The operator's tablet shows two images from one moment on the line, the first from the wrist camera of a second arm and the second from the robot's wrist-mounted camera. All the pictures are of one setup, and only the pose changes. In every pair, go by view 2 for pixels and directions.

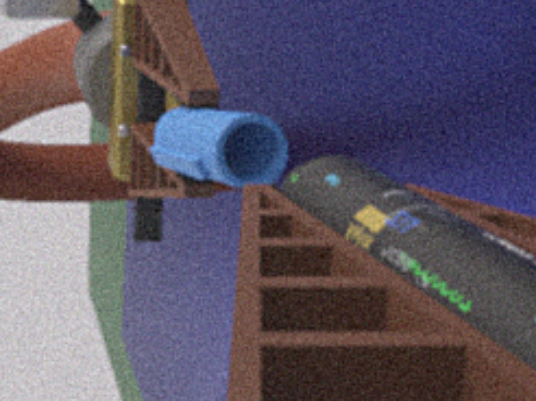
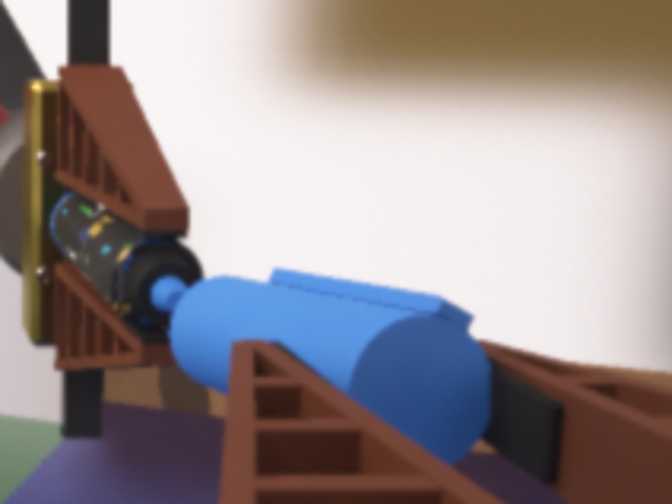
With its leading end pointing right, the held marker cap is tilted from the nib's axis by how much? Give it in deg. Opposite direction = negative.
-8

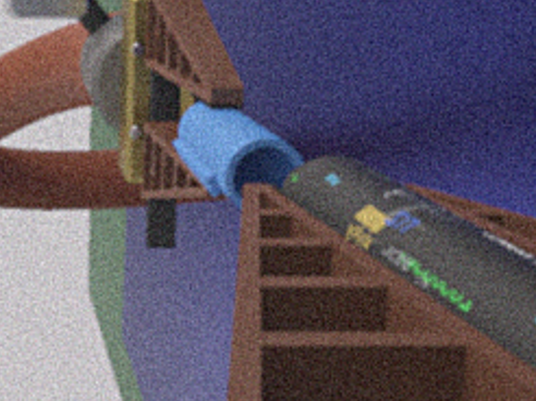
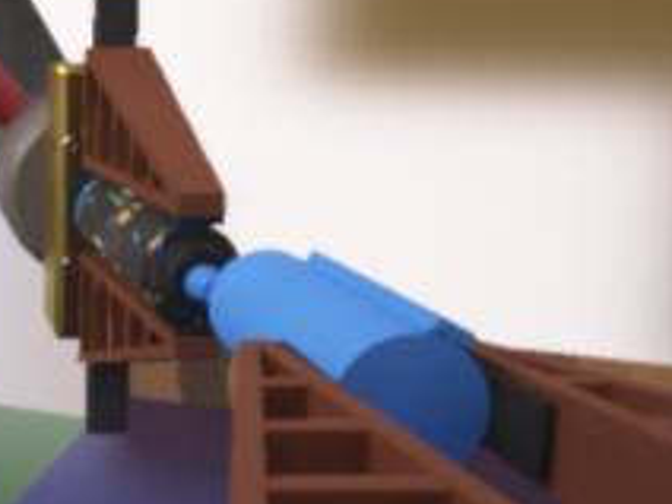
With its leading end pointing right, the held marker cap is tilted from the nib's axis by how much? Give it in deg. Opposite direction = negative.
0
